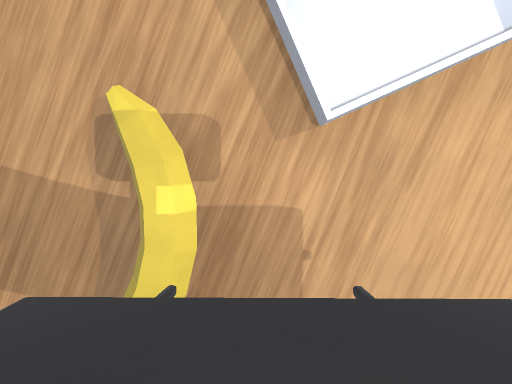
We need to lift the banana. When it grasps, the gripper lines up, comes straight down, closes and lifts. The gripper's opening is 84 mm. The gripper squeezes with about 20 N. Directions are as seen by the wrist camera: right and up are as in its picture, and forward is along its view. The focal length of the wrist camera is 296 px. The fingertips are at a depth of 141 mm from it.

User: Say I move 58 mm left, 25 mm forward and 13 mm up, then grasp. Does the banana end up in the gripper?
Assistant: No

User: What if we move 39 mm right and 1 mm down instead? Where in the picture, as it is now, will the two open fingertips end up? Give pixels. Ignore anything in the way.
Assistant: (257, 292) and (435, 292)

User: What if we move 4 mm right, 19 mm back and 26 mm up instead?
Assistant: (173, 243) and (377, 243)

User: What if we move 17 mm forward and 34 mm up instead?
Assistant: (184, 216) and (342, 215)
